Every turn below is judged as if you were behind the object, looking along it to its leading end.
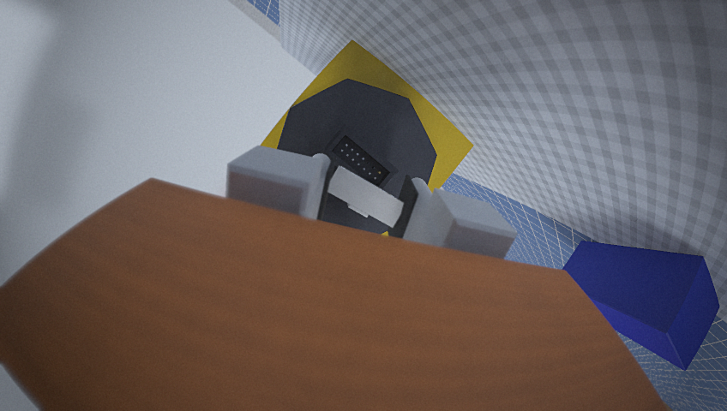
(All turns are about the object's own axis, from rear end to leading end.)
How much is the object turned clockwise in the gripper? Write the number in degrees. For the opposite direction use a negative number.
16.0

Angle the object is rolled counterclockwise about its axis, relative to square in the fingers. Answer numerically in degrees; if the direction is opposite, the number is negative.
-16.0
